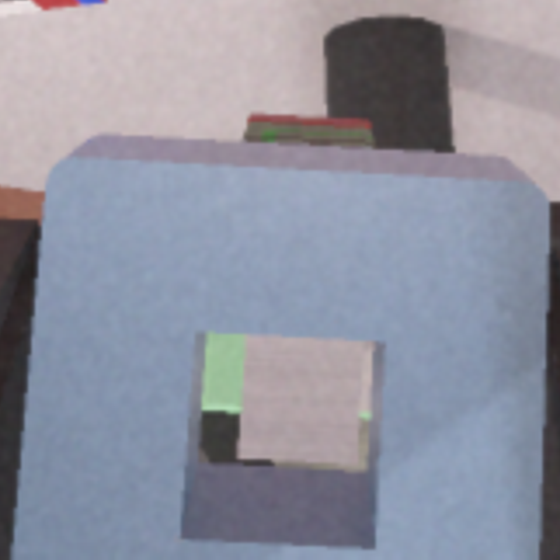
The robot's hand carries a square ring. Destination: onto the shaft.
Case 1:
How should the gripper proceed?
Move the square ring 0.6 mm right and 7.3 mm down in the image. Then slide it straight on.
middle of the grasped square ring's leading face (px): [287, 377]
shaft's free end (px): [301, 397]
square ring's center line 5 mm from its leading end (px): [286, 406]
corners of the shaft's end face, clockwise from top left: [246, 331], [363, 337], [357, 464], [237, 458]
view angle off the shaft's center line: 16°
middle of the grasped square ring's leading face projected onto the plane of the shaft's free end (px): [293, 281]
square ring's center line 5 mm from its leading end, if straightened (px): [286, 407]
